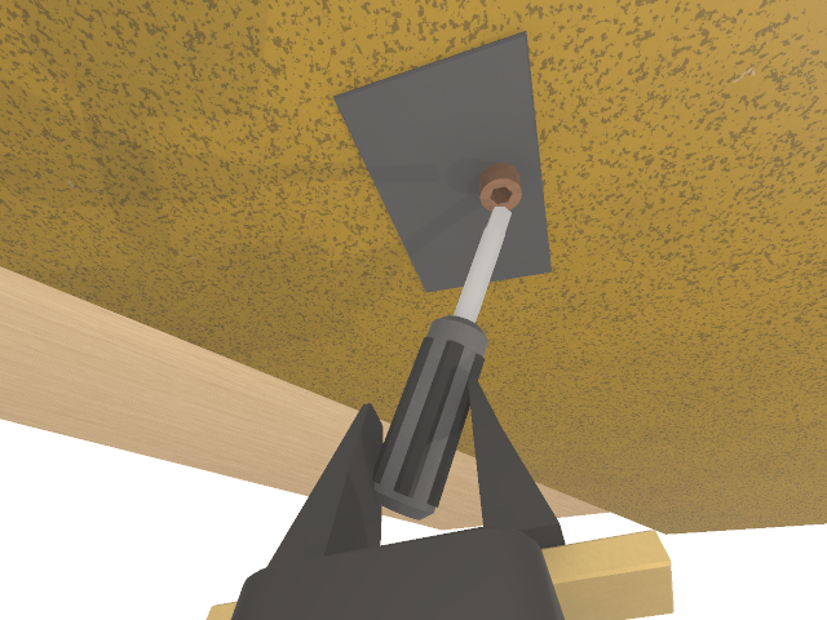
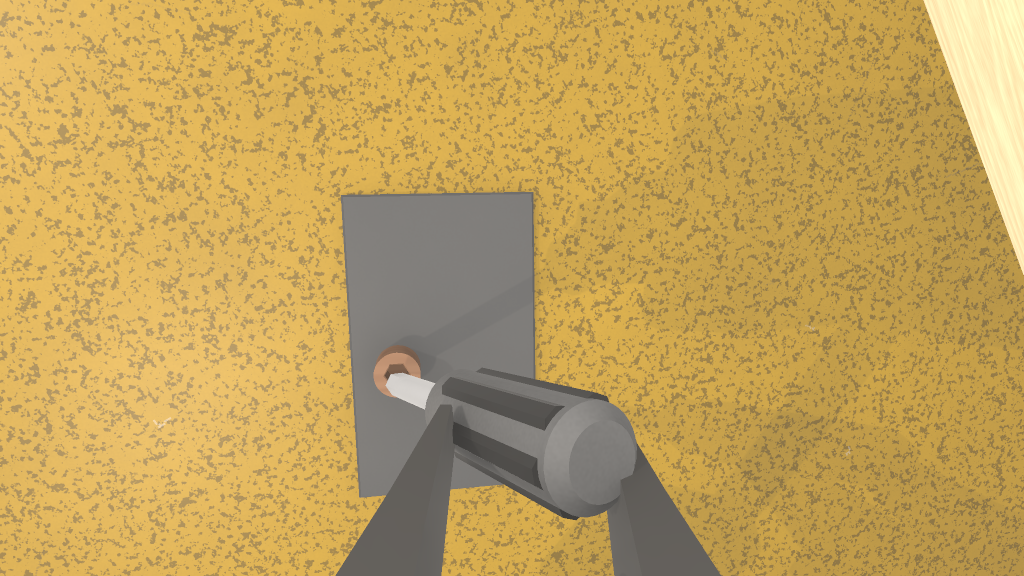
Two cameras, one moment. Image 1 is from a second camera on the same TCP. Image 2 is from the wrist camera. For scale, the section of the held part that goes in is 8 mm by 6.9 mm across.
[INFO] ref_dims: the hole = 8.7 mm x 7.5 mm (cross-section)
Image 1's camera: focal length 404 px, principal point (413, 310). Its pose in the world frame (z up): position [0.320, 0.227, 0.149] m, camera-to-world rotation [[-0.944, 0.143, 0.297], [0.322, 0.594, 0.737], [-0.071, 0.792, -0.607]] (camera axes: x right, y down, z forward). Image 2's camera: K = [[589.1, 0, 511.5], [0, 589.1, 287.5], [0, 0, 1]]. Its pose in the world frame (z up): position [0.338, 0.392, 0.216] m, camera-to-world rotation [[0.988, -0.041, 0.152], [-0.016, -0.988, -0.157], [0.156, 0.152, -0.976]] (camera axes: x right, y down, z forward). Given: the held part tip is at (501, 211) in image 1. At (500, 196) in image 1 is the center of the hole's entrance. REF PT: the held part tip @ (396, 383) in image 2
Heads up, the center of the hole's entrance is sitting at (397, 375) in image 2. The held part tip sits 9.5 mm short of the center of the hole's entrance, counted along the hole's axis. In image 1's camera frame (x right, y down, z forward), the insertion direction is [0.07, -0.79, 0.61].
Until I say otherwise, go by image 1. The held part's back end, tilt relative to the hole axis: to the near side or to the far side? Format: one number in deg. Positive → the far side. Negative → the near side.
11
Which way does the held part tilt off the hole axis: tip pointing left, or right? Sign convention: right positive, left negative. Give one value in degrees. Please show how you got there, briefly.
Tip at (501, 211)
50 mm back along its center line: (461, 326)
If it were straight, that would be at (511, 315)
The difference has a component of 52.8 px left
At about 3.11 px/mm, that's 52.8 / 3.11 = 17.0 mm
Its back end leans asin(17.0 / 50) = 20° that way, so its tip points right
Final answer: 20
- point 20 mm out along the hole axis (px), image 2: (395, 393)
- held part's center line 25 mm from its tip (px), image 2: (423, 393)
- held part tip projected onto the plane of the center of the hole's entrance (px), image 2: (397, 375)
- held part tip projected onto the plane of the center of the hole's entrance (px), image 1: (500, 196)
